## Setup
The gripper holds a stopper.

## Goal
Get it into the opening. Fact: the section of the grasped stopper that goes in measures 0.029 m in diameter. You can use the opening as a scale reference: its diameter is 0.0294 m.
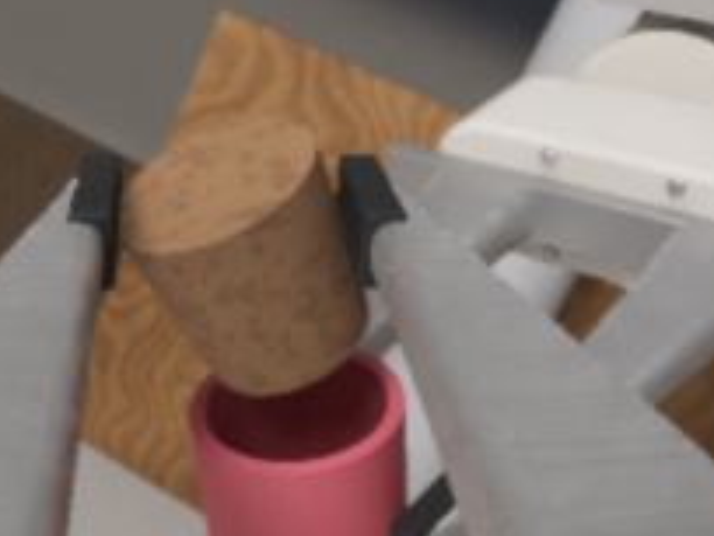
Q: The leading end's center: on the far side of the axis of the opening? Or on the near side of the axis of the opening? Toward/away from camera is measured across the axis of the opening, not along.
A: Far side

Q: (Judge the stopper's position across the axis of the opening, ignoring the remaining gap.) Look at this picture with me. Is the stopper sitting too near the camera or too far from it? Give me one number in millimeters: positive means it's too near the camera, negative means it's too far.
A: -2.1 mm

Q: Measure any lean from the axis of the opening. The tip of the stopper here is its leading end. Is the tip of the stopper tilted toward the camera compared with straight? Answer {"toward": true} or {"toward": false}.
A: {"toward": false}

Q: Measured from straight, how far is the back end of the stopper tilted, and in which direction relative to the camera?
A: 7°, toward the camera

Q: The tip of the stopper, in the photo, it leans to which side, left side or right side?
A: right

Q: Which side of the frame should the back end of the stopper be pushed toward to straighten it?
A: Right

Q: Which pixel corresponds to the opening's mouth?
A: (296, 402)

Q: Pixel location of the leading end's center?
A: (288, 332)

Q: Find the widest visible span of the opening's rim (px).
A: 185

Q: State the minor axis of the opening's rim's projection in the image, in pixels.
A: 110

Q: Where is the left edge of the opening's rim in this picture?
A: (204, 411)

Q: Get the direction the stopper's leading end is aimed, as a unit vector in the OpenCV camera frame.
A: [0.40, 0.78, 0.48]

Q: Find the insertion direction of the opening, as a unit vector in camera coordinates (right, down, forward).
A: [0.13, 0.90, 0.42]

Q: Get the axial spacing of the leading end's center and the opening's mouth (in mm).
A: 12.1

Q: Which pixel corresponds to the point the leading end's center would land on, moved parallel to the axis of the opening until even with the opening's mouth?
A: (295, 395)

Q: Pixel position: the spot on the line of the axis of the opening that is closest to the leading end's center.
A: (290, 339)
